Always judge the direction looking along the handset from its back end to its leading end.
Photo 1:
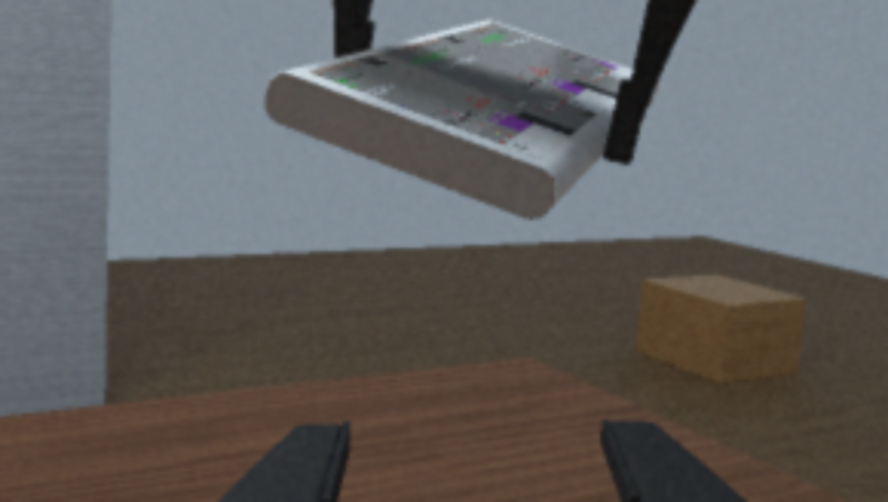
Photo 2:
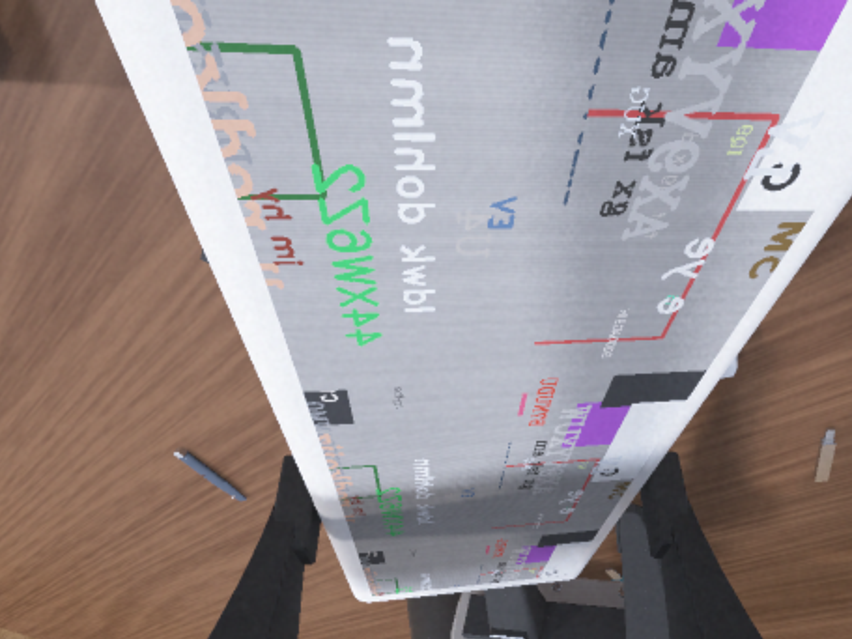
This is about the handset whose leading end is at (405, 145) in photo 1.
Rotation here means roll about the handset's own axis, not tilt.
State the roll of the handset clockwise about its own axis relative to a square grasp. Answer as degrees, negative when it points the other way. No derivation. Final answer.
-6.2
